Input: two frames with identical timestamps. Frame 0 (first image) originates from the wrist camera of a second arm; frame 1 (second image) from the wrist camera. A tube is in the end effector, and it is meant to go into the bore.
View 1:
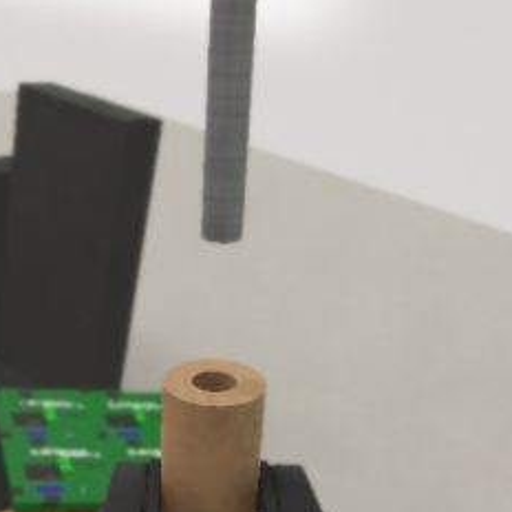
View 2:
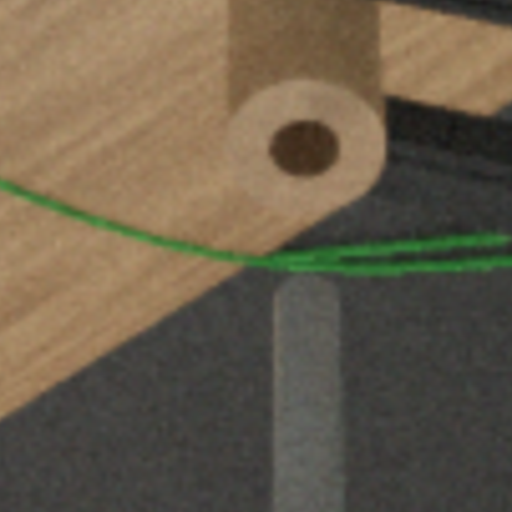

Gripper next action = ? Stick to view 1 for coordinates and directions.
It's lined up and straight, so push it straight in.
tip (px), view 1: x=221, y=236
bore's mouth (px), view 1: x=214, y=381
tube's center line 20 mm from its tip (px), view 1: x=228, y=100
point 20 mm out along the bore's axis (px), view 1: x=220, y=268
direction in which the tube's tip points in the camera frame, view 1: [-0.02, 0.86, 0.50]
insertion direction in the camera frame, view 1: [-0.02, 0.86, 0.50]
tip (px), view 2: x=306, y=300
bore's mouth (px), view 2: x=304, y=149
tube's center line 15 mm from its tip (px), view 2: x=307, y=402
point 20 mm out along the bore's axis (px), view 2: x=306, y=267
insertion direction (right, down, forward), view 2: [0.00, -0.78, 0.62]
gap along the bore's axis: 25.0 mm
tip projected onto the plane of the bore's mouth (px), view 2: x=304, y=149
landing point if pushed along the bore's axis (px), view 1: x=214, y=381
